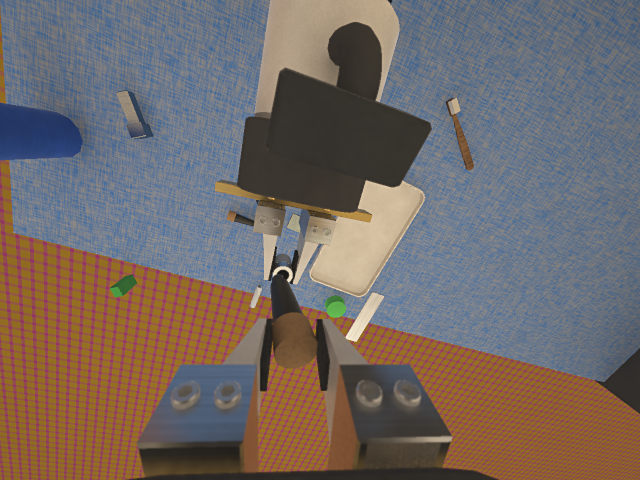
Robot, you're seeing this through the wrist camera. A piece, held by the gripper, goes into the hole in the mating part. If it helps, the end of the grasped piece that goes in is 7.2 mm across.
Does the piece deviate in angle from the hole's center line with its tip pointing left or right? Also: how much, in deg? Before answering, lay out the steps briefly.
Tip at (277, 279)
50 mm back along its center line: (294, 344)
If it were straight, that would be at (277, 339)
The difference has a component of 17.6 px right
At about 2.53 px/mm, that's 17.6 / 2.53 = 7.0 mm
Its back end leans asin(7.0 / 50) = 8° that way, so its tip points left
Answer: Left, 8°
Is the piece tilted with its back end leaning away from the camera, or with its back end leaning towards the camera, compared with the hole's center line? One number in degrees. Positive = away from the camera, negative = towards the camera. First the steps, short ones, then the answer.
If it were straight, the piece would be seen about 28° from end-on
It's seen about 33° from end-on
Its back end leans 33 - 28 = 5° away from the camera, so its tip points towards the camera
Answer: 5
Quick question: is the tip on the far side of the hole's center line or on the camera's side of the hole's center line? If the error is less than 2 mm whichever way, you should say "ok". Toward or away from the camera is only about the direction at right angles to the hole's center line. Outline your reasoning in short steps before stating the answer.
Tip at (277, 279), hole at (282, 275)
Gap along the axis ≈ 23.1 mm
Pushed straight in, it lands at (278, 263)
Its miss has a component of 12.4 px towards the camera
Scale that way ≈ 1.32 px/mm
Offset = 12.4 / 1.32 = 9.4 mm
Answer: Camera's side
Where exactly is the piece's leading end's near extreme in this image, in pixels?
(277, 273)
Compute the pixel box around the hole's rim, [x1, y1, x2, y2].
[276, 270, 288, 280]
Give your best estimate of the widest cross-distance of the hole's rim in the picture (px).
12 px
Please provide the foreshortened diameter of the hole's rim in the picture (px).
10 px
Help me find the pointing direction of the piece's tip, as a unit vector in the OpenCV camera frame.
[-0.24, -0.39, 0.89]
